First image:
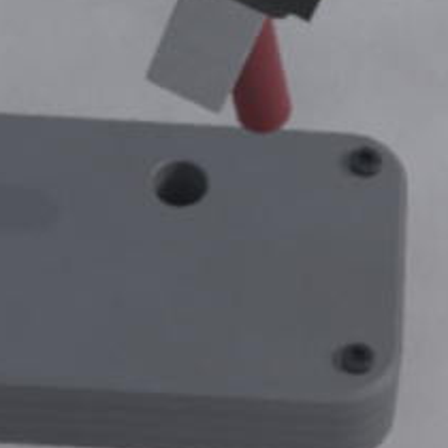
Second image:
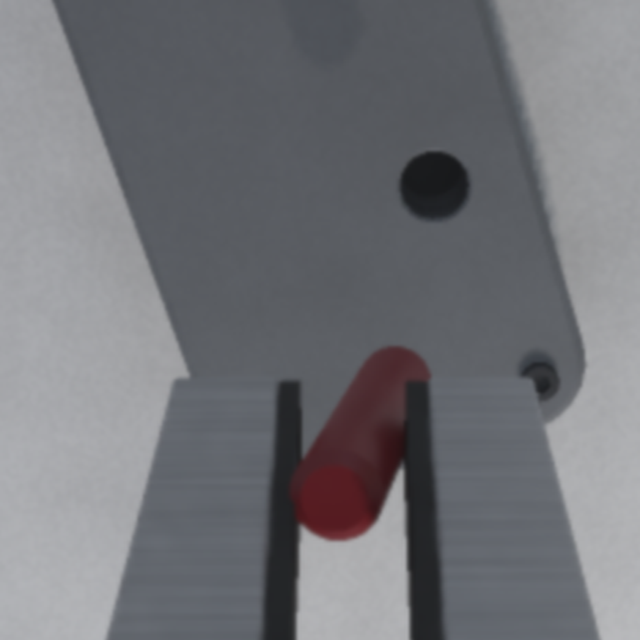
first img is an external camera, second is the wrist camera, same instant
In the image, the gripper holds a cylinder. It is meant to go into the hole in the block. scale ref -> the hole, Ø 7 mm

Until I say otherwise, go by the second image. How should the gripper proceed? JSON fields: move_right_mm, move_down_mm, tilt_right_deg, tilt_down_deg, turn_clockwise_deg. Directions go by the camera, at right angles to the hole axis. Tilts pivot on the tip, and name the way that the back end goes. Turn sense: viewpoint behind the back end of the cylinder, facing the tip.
{"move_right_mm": 4.4, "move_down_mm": -12.1, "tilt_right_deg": 7, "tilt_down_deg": 7, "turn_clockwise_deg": 0}

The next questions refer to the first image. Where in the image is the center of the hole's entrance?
[179, 182]

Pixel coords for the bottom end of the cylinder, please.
[264, 113]

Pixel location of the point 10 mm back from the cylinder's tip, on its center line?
[254, 67]

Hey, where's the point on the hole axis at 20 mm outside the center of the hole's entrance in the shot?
[180, 87]

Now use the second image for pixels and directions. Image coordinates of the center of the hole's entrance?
[434, 185]

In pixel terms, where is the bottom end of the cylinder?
[396, 380]

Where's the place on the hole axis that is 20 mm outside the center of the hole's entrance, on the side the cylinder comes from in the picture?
[443, 232]

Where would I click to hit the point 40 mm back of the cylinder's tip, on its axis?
[338, 491]

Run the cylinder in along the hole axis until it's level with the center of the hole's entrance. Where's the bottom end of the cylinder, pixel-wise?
[390, 302]

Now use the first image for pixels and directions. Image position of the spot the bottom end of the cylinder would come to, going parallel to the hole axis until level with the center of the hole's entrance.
[258, 238]
